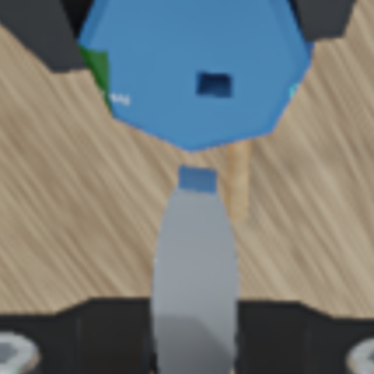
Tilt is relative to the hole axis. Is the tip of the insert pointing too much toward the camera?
No
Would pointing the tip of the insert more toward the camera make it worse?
No
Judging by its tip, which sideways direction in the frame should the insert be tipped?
Right
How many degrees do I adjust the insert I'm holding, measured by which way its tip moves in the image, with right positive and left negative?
6°
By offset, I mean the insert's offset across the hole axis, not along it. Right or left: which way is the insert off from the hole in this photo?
It's off to the right.
